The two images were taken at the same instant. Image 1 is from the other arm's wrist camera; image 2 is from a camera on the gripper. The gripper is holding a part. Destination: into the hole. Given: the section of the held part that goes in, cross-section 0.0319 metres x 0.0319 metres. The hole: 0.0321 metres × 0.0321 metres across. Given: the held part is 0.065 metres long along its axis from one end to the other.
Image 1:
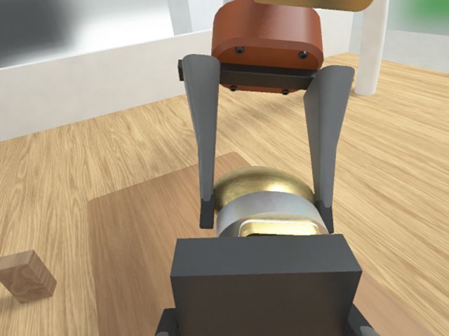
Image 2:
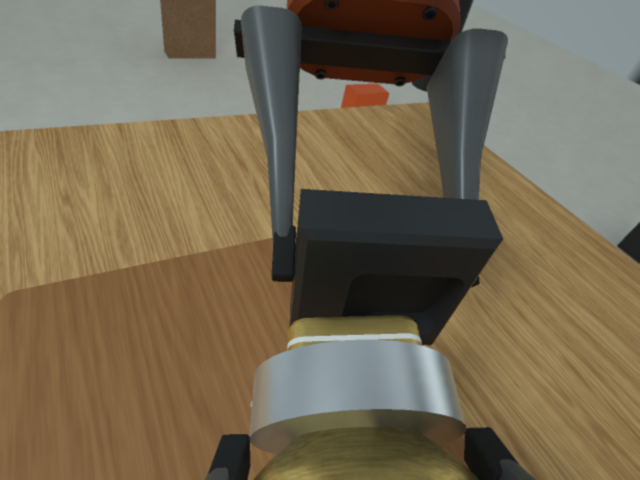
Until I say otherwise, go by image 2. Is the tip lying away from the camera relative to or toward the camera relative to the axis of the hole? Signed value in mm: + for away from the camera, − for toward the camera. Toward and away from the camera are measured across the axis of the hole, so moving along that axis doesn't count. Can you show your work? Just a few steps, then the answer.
Image 2: tip at (349, 345), hole at (397, 307)
Image 1: tip at (277, 262), hole at (240, 295)
Let g be the gap along the axis, d the offset away from image 2's camera, and s the offset to the right in image 2
s ≈ -14.8 mm
In image 2 it looks 8.1 mm out along the axis: 0.86 g + 0.51 d + 0.04 s = 8.1
In image 1 it looks 11.3 mm out along the axis: 0.81 g - 0.56 d + 0.18 s = 11.3
Solving: g = 13.4 mm, d = -5.6 mm
So: -5.6

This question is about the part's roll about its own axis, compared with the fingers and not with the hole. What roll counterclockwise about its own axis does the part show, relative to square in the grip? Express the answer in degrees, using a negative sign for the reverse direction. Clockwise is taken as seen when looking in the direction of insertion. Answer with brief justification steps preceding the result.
Across its tip, its midline runs from (293, 347) to (405, 343)
Square in the fingers, that would run from (293, 347) to (405, 343)
So it's rolled about 0°
So: 0

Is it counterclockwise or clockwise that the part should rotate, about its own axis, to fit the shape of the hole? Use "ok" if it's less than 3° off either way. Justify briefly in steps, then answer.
Across its tip, its midline runs from (293, 347) to (405, 343)
Matched to the hole, that would run from (293, 344) to (404, 346)
So it's rolled about 6° counterclockwise
So: Clockwise

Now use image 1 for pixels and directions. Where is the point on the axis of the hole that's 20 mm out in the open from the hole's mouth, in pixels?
(237, 253)

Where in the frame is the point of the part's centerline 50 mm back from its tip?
(260, 192)

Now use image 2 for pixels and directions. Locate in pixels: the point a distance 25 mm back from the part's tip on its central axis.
(358, 446)

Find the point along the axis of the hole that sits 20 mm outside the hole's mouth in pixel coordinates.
(409, 372)

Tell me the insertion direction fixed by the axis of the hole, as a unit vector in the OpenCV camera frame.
[-0.03, -0.75, 0.66]

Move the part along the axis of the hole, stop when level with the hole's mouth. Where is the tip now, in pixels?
(346, 303)

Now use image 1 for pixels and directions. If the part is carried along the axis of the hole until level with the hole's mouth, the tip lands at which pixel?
(283, 291)
